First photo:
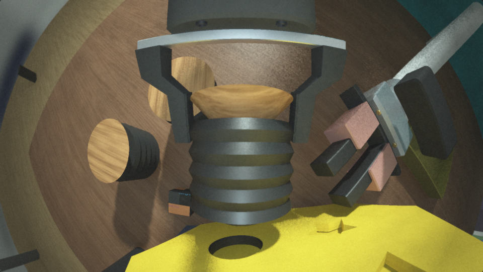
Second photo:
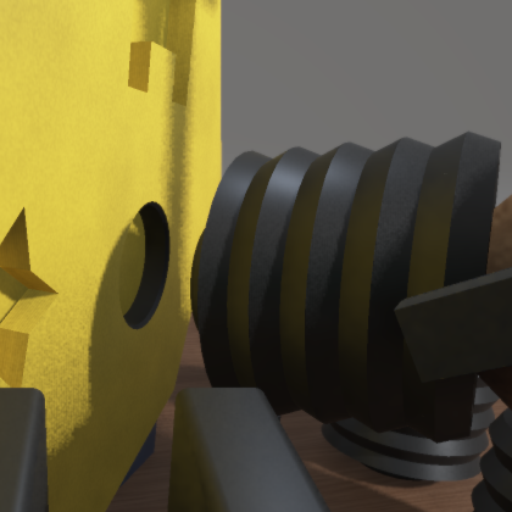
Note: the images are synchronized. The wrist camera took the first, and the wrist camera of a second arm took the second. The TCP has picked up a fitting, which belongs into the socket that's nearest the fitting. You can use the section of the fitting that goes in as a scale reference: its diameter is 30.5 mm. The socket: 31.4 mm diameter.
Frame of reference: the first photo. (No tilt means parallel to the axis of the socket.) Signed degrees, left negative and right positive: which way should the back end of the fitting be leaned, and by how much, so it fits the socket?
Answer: -6°
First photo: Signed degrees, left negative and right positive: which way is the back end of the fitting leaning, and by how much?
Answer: +6°
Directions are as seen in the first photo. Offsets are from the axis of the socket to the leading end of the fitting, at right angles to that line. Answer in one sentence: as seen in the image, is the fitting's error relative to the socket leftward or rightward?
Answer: Its error is rightward.
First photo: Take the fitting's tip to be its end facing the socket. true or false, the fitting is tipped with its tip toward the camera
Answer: false
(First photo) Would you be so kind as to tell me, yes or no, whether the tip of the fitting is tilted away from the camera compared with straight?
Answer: Yes
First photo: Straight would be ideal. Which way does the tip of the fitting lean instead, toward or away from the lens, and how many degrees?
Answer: Away from the lens, 7°
